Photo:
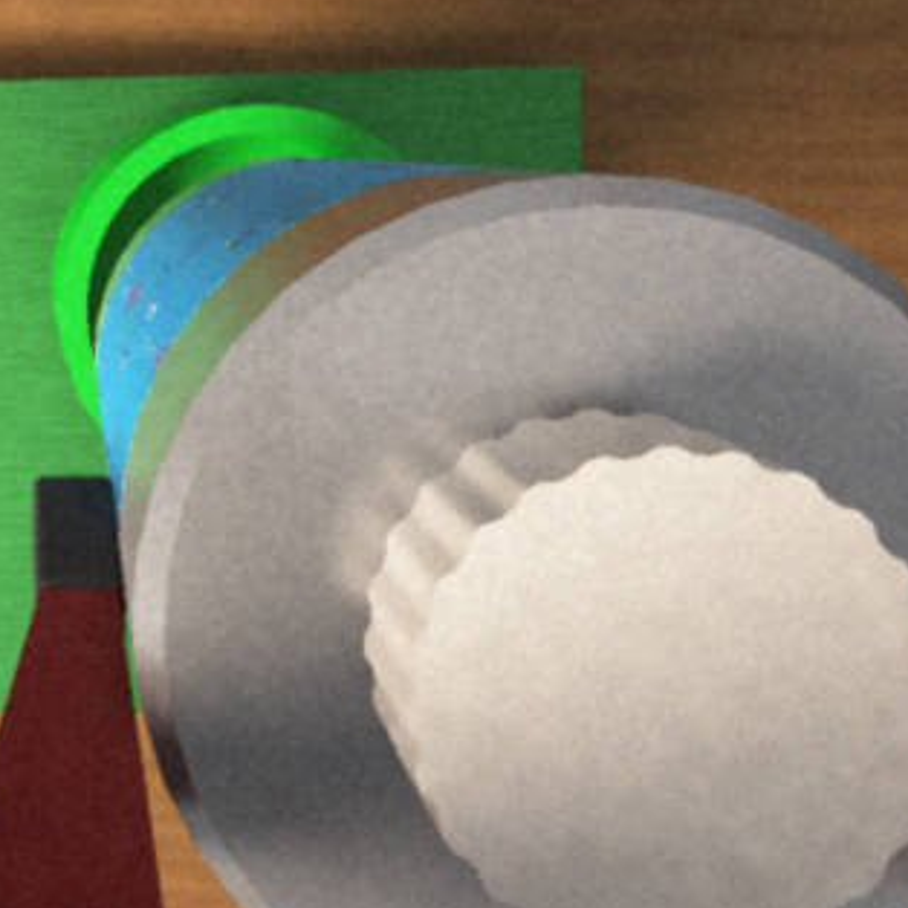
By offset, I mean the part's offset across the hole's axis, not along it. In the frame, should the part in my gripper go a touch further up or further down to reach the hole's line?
up
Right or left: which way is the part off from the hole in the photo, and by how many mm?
Left, 1.5 mm
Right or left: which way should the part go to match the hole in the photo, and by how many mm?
Right, 1.5 mm
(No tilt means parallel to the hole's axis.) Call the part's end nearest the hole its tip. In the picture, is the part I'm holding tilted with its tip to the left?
No
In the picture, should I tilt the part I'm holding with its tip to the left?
Yes
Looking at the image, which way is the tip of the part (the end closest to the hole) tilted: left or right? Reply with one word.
right
